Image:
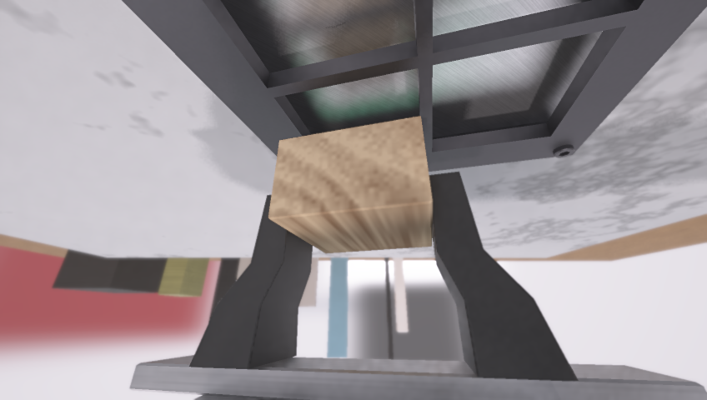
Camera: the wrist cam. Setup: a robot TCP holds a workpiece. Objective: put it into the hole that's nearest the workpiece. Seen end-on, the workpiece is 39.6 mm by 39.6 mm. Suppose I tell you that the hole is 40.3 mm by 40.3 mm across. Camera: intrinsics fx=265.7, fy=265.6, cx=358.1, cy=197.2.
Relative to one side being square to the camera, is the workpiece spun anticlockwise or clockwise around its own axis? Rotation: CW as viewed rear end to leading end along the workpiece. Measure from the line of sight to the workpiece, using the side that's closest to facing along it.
Anticlockwise
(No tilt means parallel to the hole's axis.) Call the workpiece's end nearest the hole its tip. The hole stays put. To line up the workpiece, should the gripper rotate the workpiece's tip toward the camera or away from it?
Rotate the tip 1.6° toward the camera.
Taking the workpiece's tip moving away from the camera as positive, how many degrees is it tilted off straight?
1.6°
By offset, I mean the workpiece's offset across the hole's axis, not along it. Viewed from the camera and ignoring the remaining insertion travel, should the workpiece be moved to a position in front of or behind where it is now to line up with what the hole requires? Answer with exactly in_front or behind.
in_front
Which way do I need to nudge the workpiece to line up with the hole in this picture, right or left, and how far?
Left, 1 mm
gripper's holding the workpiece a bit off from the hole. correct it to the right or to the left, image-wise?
to the left
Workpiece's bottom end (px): (362, 165)
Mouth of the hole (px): (359, 129)
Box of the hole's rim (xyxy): [273, 68, 422, 166]
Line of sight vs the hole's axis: 52.4°
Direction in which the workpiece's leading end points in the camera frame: [-0.01, -0.91, 0.42]
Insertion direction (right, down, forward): [0.00, -0.92, 0.39]
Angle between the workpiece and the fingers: 0.0°
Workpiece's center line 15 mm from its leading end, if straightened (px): (363, 206)
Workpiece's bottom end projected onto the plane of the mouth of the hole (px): (362, 138)
